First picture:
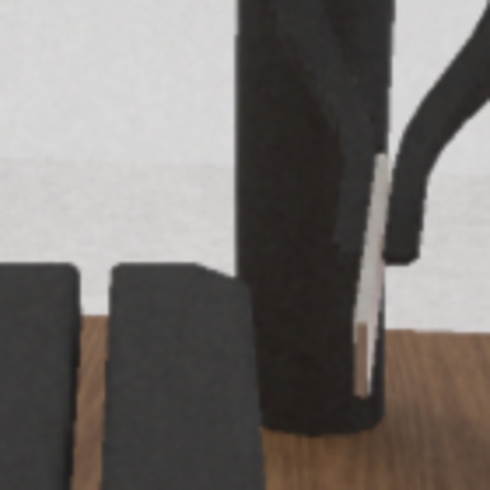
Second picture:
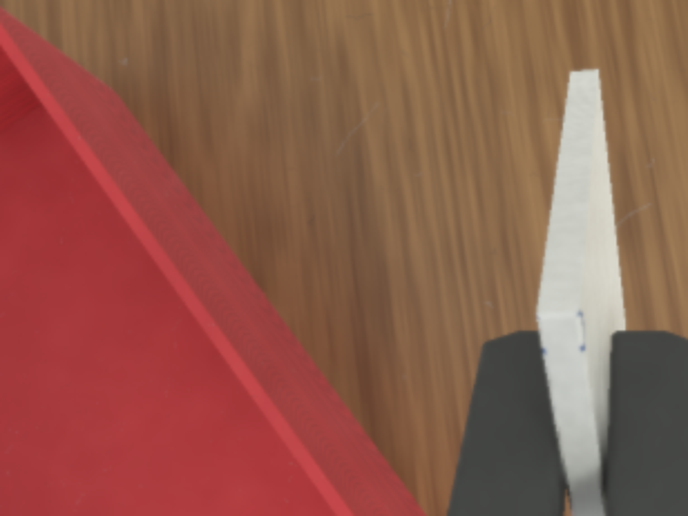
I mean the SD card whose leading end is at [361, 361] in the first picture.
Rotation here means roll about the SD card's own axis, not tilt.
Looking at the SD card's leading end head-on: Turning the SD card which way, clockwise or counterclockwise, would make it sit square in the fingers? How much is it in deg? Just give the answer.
Counterclockwise, 5 deg
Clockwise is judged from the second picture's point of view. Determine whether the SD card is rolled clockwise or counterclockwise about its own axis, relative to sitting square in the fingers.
Counterclockwise
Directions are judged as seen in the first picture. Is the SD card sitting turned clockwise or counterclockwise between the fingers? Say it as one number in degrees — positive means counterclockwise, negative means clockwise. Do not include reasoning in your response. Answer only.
-5
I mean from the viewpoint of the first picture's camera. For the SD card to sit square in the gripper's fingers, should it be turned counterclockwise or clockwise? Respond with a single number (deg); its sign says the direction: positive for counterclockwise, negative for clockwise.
5
